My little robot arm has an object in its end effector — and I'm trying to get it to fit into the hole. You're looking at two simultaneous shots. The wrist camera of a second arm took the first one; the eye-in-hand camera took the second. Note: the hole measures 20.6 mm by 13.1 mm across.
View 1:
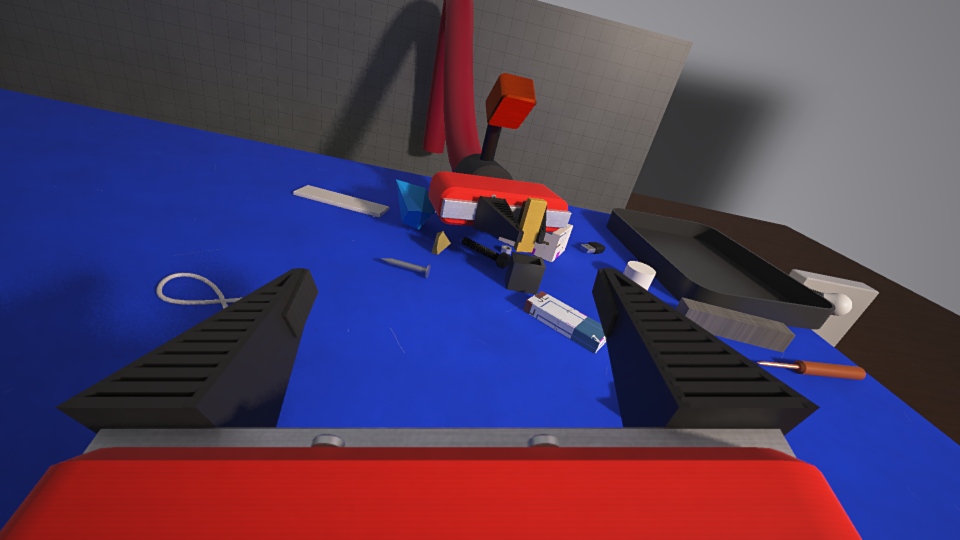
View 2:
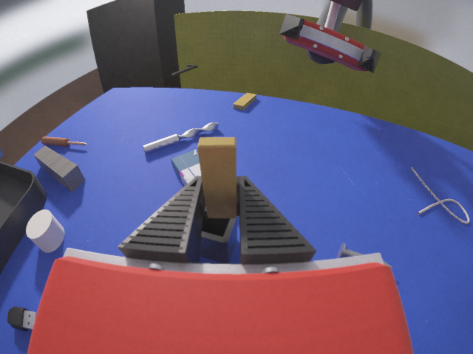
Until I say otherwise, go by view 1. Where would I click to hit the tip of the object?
[522, 250]
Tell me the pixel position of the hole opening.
[528, 259]
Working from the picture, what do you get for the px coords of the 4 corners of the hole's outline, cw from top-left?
[515, 253], [539, 258], [541, 265], [517, 261]
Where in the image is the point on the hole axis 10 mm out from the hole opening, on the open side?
[531, 248]
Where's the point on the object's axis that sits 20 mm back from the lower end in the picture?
[529, 227]
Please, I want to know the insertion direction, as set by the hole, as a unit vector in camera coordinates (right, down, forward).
[-0.21, 0.86, 0.46]
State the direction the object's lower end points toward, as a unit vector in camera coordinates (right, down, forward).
[-0.21, 0.86, 0.46]
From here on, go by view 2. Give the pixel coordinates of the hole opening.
[208, 222]
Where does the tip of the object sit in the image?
[222, 213]
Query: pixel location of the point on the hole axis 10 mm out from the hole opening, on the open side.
[206, 210]
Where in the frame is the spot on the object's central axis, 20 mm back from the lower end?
[220, 185]
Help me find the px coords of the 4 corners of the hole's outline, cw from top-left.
[195, 208], [230, 217], [223, 237], [185, 226]
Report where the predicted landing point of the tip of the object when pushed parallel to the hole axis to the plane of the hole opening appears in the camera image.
[223, 222]
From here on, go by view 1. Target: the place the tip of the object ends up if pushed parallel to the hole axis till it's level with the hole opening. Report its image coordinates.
[519, 259]
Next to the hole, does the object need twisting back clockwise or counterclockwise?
clockwise
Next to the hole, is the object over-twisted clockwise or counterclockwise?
counterclockwise
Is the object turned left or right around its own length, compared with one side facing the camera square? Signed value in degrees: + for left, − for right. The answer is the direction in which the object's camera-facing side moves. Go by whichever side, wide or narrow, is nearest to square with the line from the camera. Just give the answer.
-30
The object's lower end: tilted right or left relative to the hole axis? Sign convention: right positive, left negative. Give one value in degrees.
0
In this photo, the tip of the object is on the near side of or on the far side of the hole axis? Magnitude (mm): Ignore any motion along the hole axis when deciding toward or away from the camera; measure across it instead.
4 mm to the near side
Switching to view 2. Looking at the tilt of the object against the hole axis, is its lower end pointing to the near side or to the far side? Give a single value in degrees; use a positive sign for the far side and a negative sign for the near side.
0
